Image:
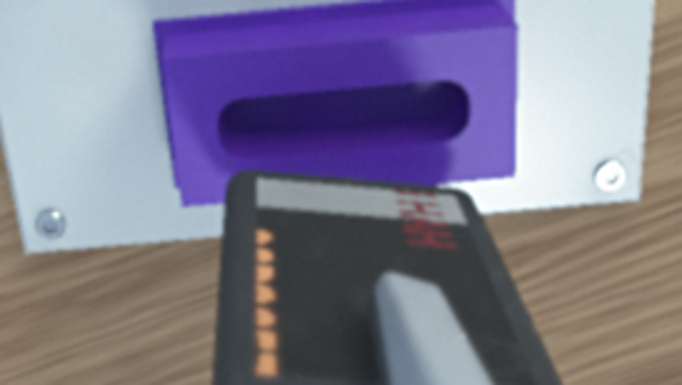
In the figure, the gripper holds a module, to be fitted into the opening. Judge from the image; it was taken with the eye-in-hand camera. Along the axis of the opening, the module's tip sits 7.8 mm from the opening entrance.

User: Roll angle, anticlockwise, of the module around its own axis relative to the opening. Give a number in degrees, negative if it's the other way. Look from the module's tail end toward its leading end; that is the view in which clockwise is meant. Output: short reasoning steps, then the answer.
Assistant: Across its leading end, its midline runs from (235, 192) to (462, 212)
Matched to the opening, that would run from (235, 212) to (464, 192)
So it's rolled about 11° clockwise
So: -11
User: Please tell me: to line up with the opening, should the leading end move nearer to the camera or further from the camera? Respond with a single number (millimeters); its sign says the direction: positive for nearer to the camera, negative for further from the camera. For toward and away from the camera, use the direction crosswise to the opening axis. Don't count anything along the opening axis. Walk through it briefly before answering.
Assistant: Leading end at (349, 202), opening at (343, 120)
Gap along the axis ≈ 7.8 mm
Pushed straight in, it lands at (345, 180)
Its miss has a component of 59.5 px further from the camera
Scale that way ≈ 6.52 px/mm
Offset = 59.5 / 6.52 = 9.1 mm
So: 9.1
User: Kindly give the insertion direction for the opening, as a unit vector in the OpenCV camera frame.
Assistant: [0.00, -0.47, 0.88]
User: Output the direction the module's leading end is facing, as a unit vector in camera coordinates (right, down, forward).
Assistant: [0.00, -0.44, 0.90]
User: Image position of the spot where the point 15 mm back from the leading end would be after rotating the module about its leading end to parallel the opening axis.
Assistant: (358, 249)
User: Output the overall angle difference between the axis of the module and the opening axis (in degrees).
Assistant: 2 degrees
